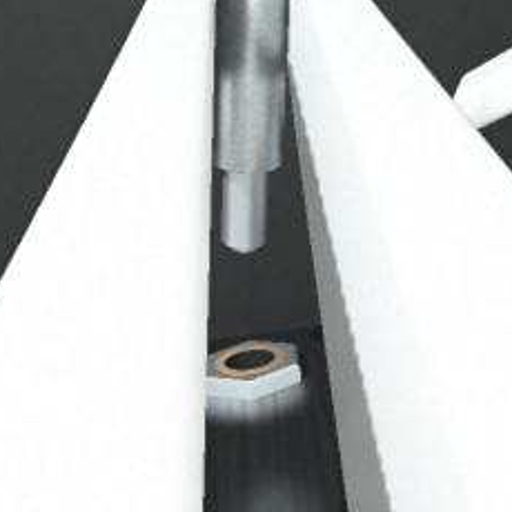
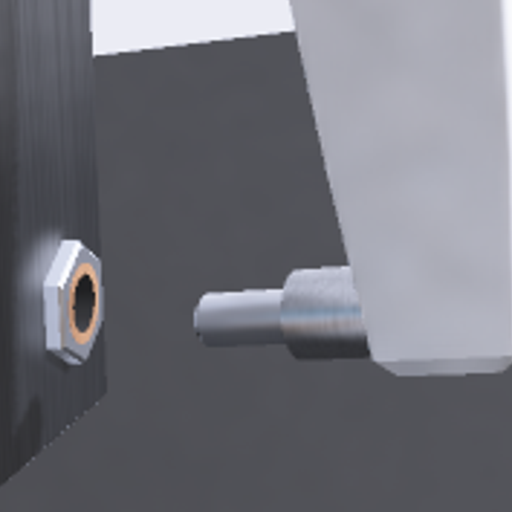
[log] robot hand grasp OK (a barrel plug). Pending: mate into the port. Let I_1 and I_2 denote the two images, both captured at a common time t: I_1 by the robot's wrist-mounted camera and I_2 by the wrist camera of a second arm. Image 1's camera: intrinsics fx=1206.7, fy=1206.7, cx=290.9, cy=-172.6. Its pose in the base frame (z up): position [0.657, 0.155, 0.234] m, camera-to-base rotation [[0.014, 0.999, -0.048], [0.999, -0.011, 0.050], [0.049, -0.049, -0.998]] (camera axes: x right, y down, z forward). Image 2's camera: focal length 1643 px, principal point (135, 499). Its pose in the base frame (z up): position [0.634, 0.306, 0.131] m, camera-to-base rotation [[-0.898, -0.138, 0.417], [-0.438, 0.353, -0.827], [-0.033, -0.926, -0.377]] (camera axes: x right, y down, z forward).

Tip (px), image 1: (243, 245)
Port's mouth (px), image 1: (249, 359)
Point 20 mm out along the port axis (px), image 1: (230, 193)
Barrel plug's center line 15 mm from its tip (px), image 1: (247, 126)
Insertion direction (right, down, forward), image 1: [0.12, 0.99, -0.04]
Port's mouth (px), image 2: (83, 303)
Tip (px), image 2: (202, 321)
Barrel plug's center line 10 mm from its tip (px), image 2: (291, 316)
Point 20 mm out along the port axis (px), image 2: (266, 315)
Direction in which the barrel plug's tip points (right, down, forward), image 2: [-0.86, 0.00, 0.51]
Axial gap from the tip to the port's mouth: 13.4 mm
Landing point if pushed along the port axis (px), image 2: (81, 313)
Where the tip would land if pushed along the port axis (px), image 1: (256, 356)
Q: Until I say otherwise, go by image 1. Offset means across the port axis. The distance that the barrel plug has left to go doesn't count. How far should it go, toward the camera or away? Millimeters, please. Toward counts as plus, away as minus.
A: +0.8 mm
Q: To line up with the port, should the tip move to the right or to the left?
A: Left
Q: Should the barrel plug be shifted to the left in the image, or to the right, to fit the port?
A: It should be shifted to the left.
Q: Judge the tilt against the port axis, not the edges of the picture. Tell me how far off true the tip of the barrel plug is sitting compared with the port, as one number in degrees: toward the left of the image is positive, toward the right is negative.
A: 8°
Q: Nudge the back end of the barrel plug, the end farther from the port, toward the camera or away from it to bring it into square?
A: Away from it
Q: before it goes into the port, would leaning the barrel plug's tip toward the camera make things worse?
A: no
